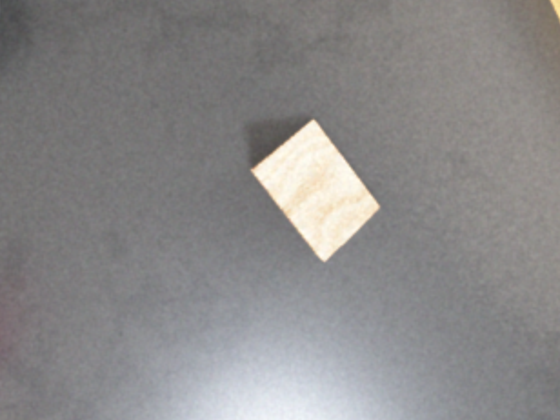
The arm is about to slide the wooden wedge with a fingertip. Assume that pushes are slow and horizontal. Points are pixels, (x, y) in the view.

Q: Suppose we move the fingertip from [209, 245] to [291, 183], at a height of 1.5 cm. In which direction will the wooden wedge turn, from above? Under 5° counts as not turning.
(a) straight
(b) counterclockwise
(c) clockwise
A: c

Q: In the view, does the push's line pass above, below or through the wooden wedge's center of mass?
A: Above it
